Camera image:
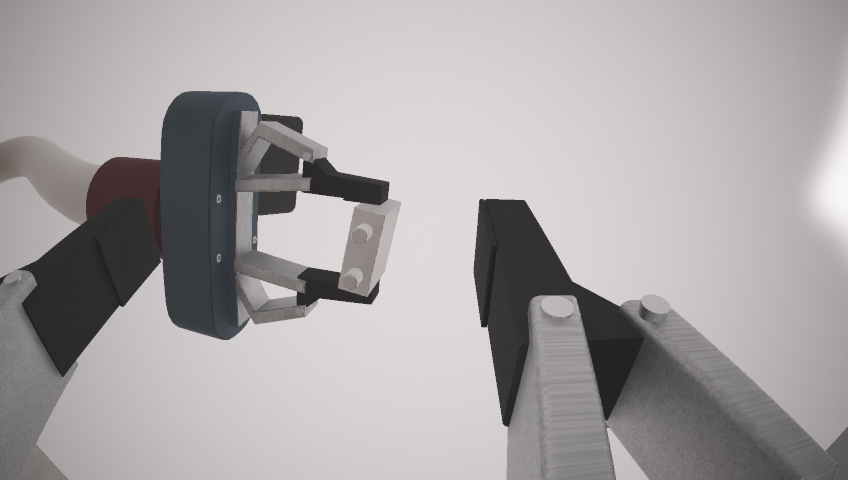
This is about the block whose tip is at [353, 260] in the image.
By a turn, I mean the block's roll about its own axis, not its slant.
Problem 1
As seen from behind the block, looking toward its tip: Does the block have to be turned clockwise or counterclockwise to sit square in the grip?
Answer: clockwise
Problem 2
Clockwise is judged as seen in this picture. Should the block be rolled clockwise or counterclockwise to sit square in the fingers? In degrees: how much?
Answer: counterclockwise, 7 deg
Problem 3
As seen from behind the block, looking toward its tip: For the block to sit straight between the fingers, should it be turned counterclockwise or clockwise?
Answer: clockwise
